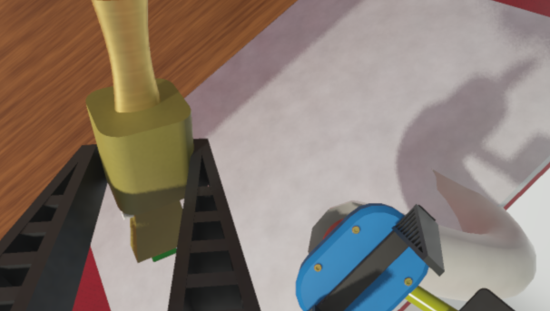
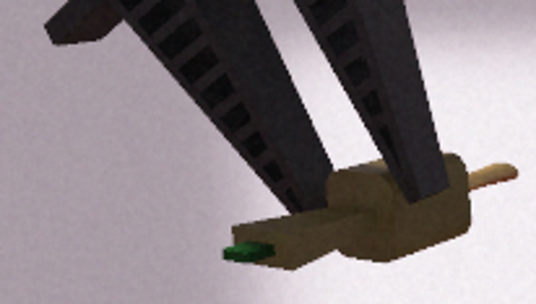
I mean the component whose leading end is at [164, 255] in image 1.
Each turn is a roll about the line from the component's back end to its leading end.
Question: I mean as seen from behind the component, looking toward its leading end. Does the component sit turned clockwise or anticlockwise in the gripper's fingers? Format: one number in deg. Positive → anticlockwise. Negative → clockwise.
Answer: 28
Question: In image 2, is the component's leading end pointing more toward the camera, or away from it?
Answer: Toward
